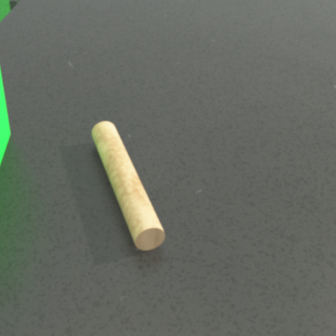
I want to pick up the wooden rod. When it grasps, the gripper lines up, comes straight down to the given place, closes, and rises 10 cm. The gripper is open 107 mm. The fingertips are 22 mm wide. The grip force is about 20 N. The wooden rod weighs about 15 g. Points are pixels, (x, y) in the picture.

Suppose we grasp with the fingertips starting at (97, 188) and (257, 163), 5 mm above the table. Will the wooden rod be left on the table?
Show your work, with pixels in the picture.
Way in: clear.
The fingers overlap it by 12 mm from their tips.
Width at the pads: 17 mm
Once gripped, the pads press on it head-on.
Weight: about 15 g
Center of mass: (123, 178), 1 mm horizontally from the middle of where it's gripped
The pads can hold that.
Answer: No
